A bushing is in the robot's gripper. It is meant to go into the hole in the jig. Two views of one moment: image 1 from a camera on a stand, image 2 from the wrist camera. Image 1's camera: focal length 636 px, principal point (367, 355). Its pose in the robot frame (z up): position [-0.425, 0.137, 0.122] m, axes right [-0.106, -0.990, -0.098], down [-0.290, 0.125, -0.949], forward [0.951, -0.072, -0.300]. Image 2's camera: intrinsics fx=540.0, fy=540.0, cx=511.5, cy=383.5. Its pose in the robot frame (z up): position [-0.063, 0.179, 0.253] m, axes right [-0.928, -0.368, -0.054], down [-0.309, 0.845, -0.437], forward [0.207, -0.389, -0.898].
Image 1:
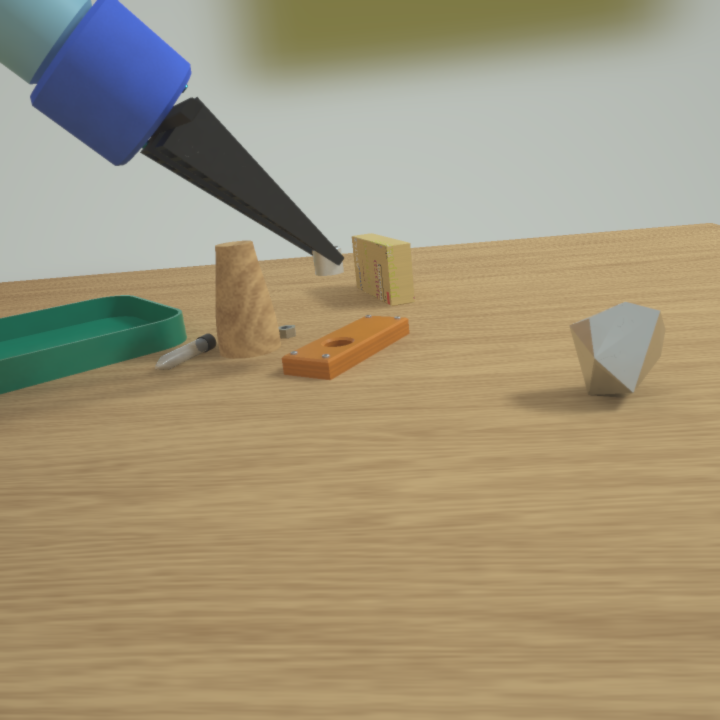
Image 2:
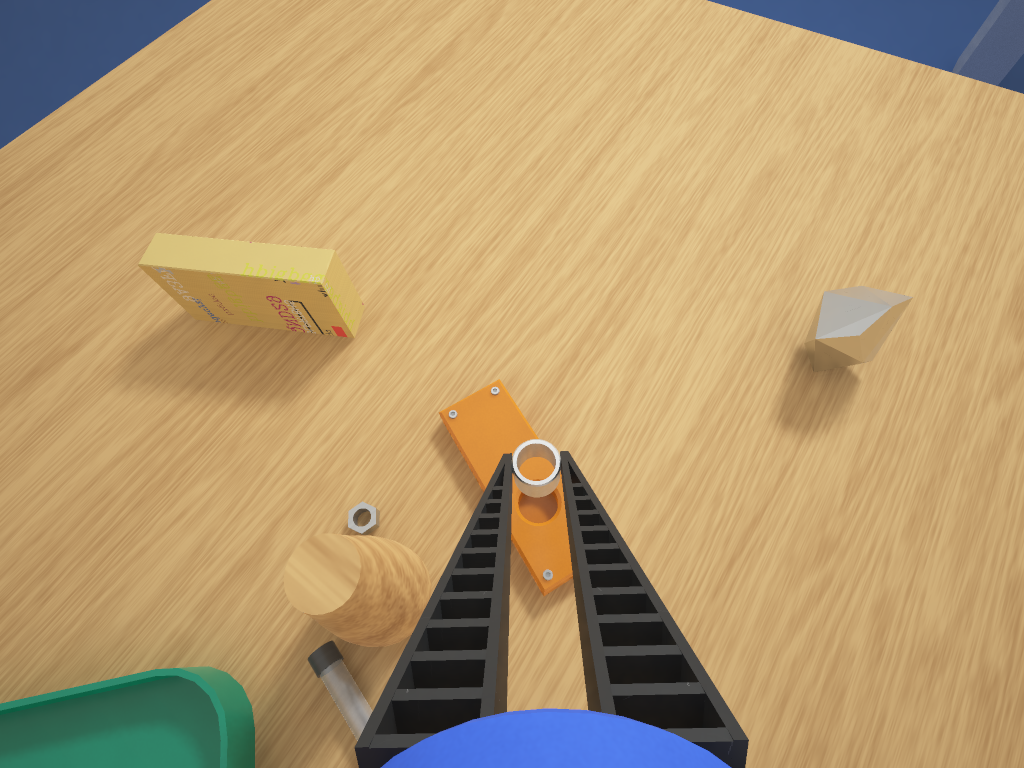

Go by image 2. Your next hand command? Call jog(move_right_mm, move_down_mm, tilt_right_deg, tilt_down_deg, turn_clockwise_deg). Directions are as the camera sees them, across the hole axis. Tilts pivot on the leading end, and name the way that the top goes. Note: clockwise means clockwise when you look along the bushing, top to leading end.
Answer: jog(0.0, -0.2, 0, 0, 0)
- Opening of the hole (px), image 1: (337, 341)
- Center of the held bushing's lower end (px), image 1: (329, 273)
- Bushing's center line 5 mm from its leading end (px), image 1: (328, 264)
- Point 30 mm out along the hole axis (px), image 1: (332, 295)
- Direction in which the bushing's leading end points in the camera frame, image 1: [0.10, 0.95, 0.30]
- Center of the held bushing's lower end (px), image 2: (536, 474)
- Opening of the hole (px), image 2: (538, 502)
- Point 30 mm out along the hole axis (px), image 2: (537, 484)
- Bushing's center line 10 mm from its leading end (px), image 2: (536, 466)
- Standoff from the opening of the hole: 44 mm
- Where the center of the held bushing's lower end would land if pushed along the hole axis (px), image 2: (538, 502)
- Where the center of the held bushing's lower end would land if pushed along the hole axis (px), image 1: (337, 341)

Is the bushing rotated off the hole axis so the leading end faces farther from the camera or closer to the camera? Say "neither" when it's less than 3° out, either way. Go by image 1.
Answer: neither
